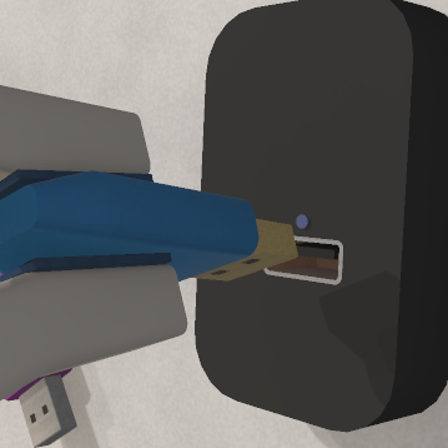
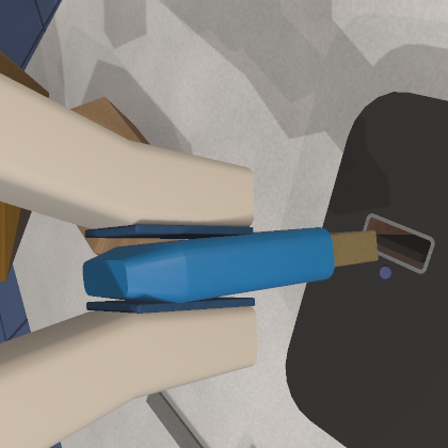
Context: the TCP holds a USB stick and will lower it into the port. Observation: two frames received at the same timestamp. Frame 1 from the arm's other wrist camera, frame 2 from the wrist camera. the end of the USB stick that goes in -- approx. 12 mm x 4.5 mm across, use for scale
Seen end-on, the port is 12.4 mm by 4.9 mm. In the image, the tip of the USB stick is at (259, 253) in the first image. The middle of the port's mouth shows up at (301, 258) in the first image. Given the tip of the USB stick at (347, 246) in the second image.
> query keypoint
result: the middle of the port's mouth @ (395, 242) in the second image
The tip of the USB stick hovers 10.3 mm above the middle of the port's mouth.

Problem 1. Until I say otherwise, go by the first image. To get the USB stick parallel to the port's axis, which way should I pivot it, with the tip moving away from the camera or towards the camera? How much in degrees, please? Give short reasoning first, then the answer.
Tip at (259, 253)
30 mm back along its center line: (92, 232)
If it were straight, that would be at (83, 262)
The difference has a component of 9.1 px towards the camera
At about 5.55 px/mm, that's 9.1 / 5.55 = 1.6 mm
Its tail end leans asin(1.6 / 30) = 3° that way, so its tip points away from the camera
So: 3 degrees towards
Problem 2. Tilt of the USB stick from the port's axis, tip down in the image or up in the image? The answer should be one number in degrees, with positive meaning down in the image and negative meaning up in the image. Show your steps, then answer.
Tip at (259, 253)
30 mm back along its center line: (92, 232)
If it were straight, that would be at (83, 262)
The difference has a component of 28.9 px up in the image
At about 8.95 px/mm, that's 28.9 / 8.95 = 3.2 mm
Its tail end leans asin(3.2 / 30) = 6° that way, so its tip points down in the image
So: +6
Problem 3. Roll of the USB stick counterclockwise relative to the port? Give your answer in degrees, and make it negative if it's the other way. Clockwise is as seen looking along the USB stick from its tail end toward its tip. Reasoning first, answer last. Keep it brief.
Across its tip, its midline runs from (256, 237) to (262, 270)
Matched to the port, that would run from (261, 237) to (257, 270)
So it's rolled about 22° counterclockwise
So: +22
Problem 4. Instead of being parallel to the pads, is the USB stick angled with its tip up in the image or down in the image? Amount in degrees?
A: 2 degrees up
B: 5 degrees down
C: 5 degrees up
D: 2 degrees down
B
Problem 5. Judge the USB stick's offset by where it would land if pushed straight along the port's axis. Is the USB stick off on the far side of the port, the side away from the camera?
No
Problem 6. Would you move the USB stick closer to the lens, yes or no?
No
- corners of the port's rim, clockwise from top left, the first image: (268, 237), (339, 245), (337, 280), (266, 270)
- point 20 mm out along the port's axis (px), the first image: (203, 263)
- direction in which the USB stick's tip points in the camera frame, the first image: [0.76, 0.11, 0.64]
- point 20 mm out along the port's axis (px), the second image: (311, 242)
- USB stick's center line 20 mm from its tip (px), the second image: (246, 259)
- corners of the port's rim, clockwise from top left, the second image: (370, 216), (432, 241), (422, 270), (362, 243)
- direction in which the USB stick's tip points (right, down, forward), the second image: [0.83, -0.10, 0.54]
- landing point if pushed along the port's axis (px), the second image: (389, 246)
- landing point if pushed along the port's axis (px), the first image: (307, 251)
